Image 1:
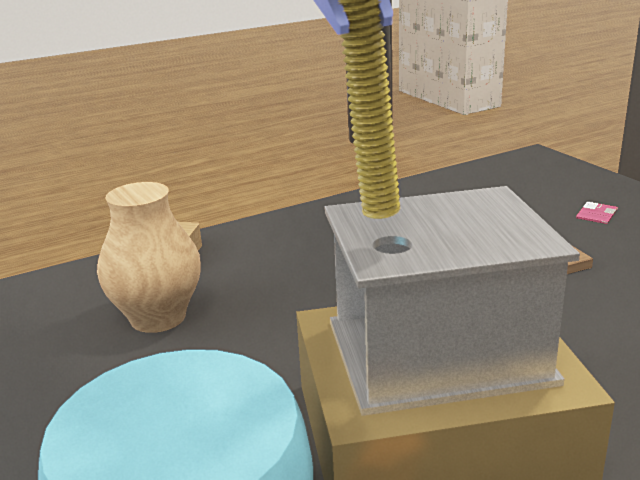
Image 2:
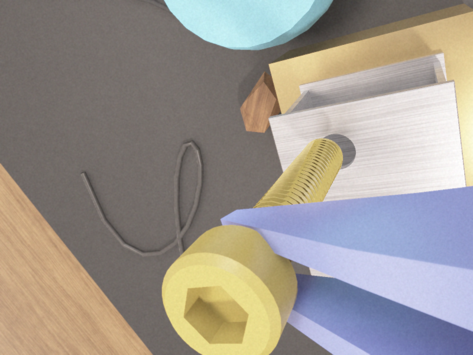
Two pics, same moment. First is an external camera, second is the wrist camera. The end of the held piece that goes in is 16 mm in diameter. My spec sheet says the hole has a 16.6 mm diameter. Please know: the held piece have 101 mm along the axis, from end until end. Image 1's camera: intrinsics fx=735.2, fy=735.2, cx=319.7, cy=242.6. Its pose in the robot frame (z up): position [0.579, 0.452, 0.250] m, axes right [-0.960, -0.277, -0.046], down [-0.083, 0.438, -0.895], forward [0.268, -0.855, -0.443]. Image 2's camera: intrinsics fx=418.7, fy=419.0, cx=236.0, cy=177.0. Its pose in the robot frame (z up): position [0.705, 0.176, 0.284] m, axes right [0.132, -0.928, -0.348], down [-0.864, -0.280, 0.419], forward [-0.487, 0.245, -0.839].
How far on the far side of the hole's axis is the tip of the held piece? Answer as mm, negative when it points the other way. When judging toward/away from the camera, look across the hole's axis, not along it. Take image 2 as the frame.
-3.3
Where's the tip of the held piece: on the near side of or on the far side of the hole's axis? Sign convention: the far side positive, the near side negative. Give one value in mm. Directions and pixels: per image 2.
-3.3
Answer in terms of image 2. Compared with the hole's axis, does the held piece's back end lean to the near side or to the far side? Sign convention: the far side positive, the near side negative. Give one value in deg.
-4
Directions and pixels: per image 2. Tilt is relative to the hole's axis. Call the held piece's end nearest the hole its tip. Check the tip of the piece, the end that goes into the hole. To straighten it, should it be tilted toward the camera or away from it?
Toward the camera
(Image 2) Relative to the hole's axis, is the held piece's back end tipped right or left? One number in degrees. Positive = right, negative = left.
-3
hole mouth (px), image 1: x=392, y=244
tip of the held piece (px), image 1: x=381, y=210
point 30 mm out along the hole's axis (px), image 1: x=392, y=177
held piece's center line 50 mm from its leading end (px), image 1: x=368, y=89
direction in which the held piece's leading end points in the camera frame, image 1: [0.13, 0.88, 0.46]
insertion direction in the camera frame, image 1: [0.05, 0.90, 0.44]
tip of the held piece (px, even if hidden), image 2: x=323, y=156
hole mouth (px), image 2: x=336, y=152
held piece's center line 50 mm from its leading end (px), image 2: x=288, y=207
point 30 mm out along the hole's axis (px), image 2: x=323, y=182
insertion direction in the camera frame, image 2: [0.35, -0.42, 0.84]
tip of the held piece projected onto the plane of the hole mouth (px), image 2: x=330, y=142
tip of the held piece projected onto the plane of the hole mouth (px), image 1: x=381, y=247
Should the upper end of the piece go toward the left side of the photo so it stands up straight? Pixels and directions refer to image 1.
No
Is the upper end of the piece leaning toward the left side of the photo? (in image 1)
Yes
